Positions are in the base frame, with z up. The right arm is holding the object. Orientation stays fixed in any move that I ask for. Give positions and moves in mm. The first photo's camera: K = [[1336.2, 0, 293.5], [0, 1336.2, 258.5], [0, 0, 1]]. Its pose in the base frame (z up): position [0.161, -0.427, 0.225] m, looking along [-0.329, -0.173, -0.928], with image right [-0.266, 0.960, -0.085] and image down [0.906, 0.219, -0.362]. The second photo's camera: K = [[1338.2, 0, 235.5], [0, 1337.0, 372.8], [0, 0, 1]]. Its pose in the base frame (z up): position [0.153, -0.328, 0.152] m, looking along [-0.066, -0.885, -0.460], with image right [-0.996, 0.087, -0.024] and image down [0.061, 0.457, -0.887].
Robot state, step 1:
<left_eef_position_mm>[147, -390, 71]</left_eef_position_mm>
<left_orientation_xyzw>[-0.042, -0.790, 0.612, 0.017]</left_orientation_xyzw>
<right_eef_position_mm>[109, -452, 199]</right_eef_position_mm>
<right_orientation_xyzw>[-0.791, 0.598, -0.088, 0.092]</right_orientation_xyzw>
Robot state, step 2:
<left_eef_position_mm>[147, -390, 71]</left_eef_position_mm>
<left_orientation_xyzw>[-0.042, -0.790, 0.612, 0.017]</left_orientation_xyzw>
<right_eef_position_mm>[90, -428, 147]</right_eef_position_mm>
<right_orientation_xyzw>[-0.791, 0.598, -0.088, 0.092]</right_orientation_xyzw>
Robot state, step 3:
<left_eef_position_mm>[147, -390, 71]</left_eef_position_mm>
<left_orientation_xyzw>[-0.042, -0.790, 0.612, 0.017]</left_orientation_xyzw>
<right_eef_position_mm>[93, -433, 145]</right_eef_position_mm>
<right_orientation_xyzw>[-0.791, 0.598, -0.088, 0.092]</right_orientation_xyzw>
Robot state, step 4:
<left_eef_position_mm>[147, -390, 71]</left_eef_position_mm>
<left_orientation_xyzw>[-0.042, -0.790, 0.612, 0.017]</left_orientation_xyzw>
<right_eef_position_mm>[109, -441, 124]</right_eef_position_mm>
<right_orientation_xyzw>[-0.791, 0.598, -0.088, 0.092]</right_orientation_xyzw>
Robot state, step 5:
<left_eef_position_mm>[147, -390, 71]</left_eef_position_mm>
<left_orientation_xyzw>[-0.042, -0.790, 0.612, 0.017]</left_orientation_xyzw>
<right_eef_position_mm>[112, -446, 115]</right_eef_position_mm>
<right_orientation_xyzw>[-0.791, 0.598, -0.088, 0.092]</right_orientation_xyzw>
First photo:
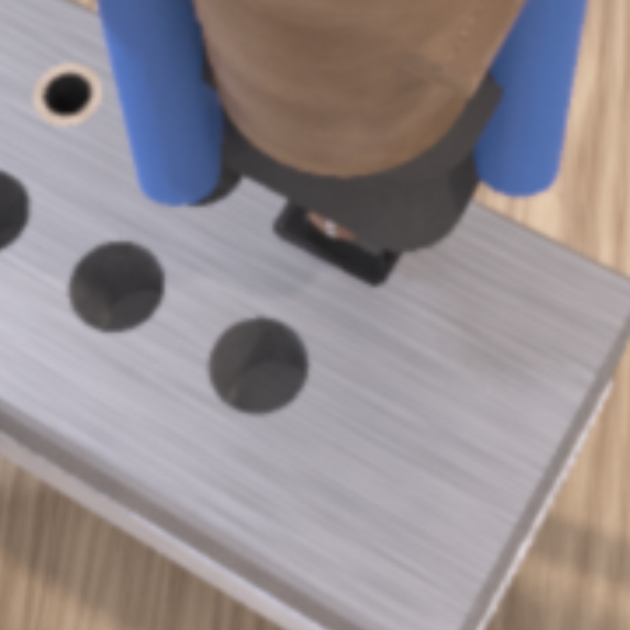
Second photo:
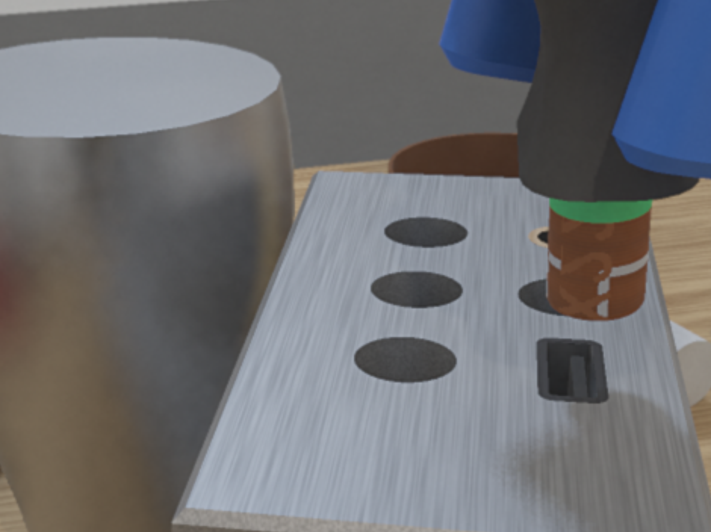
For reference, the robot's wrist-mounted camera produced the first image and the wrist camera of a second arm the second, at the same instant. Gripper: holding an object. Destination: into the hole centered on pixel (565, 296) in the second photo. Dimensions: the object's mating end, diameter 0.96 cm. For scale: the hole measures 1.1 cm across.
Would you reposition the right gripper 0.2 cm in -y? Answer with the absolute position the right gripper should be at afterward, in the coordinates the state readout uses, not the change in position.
[112, -448, 115]
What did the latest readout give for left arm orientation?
[-0.042, -0.790, 0.612, 0.017]
